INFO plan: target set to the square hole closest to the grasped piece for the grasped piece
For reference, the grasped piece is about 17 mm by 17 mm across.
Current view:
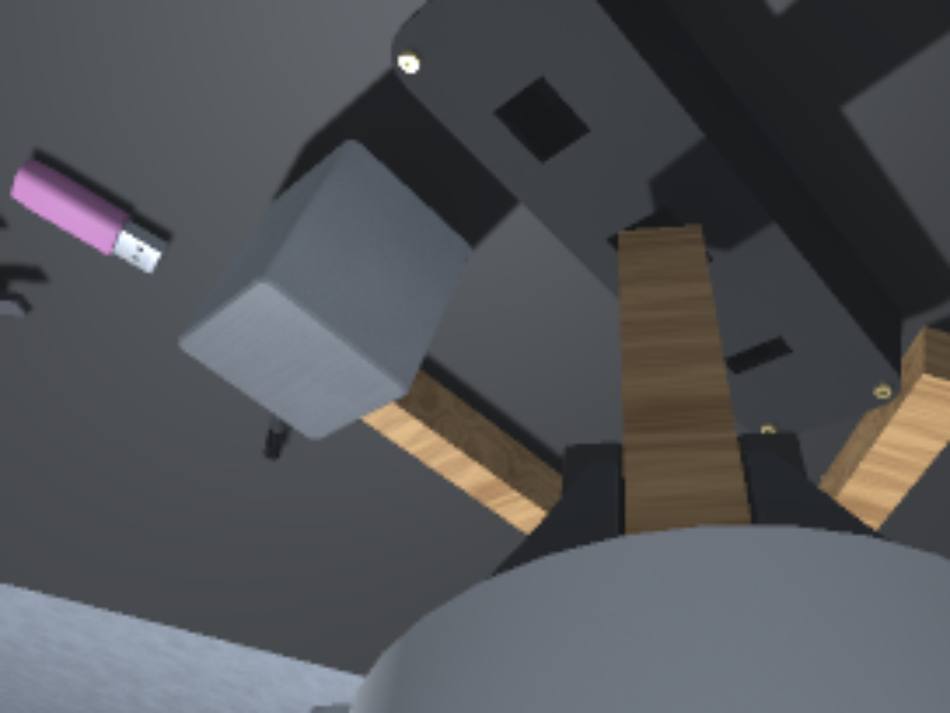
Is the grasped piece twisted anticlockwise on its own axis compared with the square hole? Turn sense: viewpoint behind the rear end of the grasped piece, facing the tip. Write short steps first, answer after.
Across its tip, its midline runs from (620, 267) to (701, 261)
Matched to the square hole, that would run from (629, 287) to (693, 241)
So it's rolled about 35° clockwise
So: no
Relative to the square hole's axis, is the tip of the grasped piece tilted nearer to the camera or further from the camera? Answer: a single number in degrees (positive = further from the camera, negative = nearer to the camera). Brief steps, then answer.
Tip at (661, 264)
50 mm back along its center line: (675, 413)
If it were straight, that would be at (612, 450)
The difference has a component of 42.3 px nearer to the camera
At about 3.53 px/mm, that's 42.3 / 3.53 = 12.0 mm
Its rear end leans asin(12.0 / 50) = 14° that way, so its tip points further from the camera
So: 14
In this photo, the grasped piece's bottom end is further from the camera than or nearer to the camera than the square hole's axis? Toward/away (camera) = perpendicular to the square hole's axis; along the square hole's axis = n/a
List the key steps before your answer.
Tip at (661, 264), square hole at (659, 249)
Gap along the axis ≈ 10.8 mm
Pushed straight in, it lands at (669, 231)
Its miss has a component of 20.2 px nearer to the camera
Scale that way ≈ 3.52 px/mm
Offset = 20.2 / 3.52 = 5.7 mm
So: nearer
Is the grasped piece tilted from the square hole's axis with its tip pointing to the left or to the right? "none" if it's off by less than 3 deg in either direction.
left
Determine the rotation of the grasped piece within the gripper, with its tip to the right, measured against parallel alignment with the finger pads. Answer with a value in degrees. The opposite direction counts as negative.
0
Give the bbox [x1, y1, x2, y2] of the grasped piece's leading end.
[617, 225, 702, 302]
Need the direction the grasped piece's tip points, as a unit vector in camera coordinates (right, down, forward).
[-0.02, -0.64, 0.77]
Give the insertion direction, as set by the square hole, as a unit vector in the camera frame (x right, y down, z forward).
[0.20, -0.77, 0.61]
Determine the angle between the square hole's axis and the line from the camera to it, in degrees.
41
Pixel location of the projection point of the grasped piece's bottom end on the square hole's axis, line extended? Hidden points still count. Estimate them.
(650, 282)
